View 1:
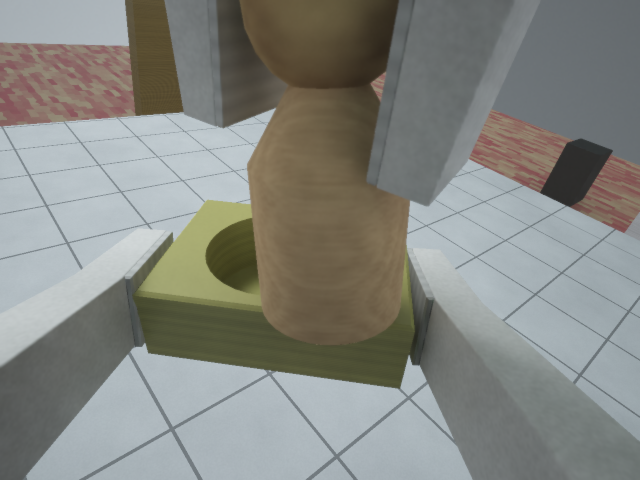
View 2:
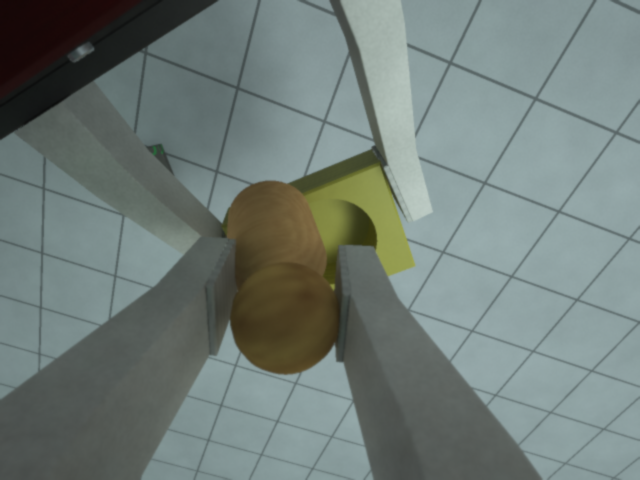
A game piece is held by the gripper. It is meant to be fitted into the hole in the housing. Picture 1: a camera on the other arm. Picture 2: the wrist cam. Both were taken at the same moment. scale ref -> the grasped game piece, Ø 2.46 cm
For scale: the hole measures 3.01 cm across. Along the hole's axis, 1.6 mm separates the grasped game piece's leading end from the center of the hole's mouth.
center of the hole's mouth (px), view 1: [276, 249]
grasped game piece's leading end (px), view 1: [330, 300]
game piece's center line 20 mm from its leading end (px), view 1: [329, 195]
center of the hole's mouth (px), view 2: [329, 243]
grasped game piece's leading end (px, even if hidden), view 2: [270, 218]
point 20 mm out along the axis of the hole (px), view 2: [336, 276]
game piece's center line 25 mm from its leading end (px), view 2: [277, 262]
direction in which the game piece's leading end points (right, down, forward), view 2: [-0.17, -0.49, 0.86]
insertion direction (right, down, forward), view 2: [-0.06, -0.44, 0.89]
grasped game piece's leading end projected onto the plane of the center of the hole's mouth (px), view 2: [270, 216]
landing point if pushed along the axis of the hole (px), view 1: [330, 306]
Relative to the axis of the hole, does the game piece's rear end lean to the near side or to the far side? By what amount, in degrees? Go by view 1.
far side, 6 deg
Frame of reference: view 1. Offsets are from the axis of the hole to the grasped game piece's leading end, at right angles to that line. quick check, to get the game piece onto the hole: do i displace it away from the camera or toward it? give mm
away from the camera, 17.5 mm
